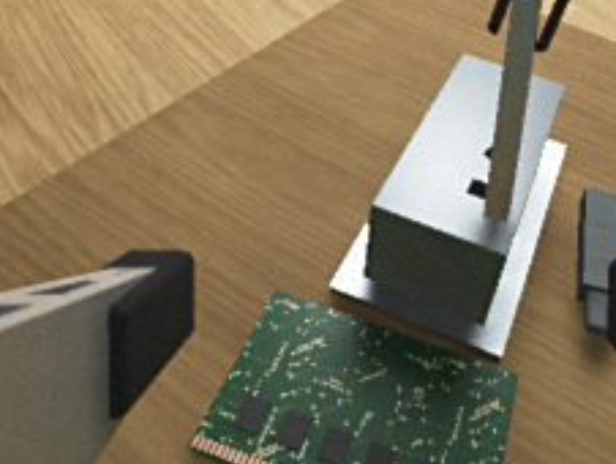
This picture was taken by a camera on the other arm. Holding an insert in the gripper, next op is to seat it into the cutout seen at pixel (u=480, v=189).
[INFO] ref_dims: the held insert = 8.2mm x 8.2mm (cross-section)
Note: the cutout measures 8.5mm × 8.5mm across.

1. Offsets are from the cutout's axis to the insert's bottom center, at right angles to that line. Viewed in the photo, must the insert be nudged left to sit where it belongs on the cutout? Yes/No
Yes
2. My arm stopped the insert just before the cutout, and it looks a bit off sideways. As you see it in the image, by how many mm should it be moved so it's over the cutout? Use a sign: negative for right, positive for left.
+7.5 mm
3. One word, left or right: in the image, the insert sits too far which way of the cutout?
right
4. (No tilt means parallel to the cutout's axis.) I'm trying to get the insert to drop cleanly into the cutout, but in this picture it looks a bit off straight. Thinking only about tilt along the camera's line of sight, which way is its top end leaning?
Away from the camera
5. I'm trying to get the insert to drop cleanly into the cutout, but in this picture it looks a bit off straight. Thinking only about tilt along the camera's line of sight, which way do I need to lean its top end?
Toward the camera
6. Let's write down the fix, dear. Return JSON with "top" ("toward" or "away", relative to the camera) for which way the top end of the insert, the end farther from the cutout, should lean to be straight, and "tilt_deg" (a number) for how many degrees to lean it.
{"top": "toward", "tilt_deg": 16}
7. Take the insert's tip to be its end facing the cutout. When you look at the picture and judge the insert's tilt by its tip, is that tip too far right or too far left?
The tip is too far right.
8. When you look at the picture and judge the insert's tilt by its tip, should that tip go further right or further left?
The tip should go further left.
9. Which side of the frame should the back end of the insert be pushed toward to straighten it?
Right
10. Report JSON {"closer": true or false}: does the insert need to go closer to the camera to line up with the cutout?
{"closer": false}
